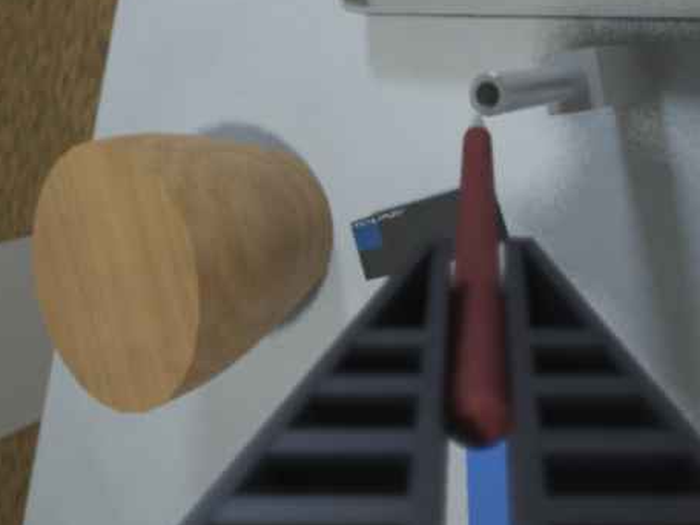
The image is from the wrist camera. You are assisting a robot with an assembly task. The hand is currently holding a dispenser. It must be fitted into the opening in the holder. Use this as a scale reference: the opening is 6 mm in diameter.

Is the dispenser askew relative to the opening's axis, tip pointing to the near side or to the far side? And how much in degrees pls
Far side, 27.2°
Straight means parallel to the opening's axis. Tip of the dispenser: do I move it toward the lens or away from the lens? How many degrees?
Toward the lens, 27.2°
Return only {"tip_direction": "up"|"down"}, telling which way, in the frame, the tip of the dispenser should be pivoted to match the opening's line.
{"tip_direction": "down"}
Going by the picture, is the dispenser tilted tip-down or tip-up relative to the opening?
tip-up
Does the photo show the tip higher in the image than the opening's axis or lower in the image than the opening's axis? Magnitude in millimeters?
Lower, 4 mm
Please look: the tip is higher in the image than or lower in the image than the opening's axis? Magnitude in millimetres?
Lower, 4 mm
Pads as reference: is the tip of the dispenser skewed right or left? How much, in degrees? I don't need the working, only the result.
0.0°
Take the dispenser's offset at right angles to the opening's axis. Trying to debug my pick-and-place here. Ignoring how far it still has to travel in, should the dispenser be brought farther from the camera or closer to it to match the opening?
Closer
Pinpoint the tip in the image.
[477, 112]
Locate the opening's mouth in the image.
[487, 94]
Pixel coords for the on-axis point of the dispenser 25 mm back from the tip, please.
[477, 148]
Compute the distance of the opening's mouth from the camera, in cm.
14.8 cm
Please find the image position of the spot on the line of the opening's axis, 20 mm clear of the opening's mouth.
[438, 102]
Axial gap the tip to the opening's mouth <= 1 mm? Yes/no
Yes
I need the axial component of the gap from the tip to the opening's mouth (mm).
0 mm
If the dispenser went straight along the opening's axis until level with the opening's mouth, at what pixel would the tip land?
[478, 112]
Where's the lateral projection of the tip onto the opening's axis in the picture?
[486, 94]
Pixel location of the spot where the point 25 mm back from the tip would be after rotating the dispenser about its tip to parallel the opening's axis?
[412, 125]
